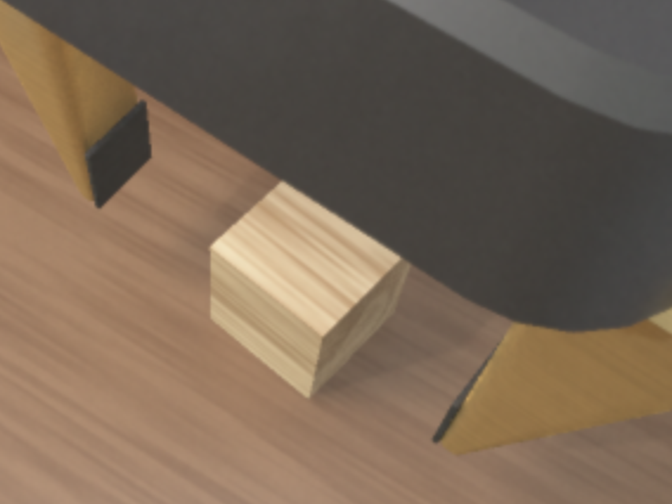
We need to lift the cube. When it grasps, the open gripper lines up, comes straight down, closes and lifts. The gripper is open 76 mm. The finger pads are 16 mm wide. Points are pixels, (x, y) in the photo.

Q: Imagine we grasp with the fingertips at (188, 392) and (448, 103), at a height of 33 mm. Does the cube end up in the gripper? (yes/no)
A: no
